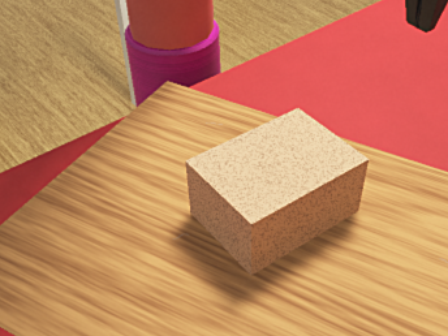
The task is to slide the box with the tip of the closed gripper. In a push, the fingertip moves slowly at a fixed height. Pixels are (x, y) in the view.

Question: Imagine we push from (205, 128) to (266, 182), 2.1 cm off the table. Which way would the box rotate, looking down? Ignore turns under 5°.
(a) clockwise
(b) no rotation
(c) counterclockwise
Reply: b
